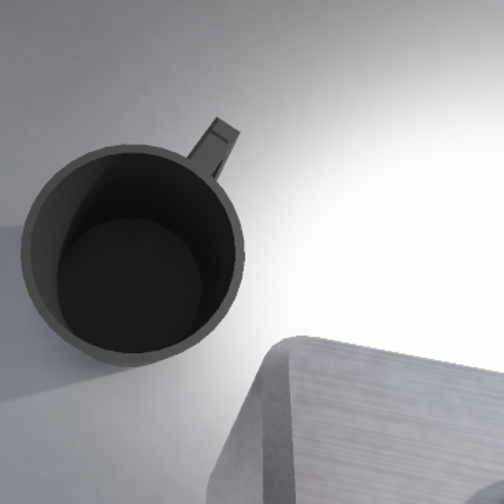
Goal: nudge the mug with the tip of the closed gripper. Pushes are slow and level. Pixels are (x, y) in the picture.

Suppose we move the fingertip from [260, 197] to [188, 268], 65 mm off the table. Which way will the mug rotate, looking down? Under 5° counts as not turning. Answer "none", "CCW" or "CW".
CW
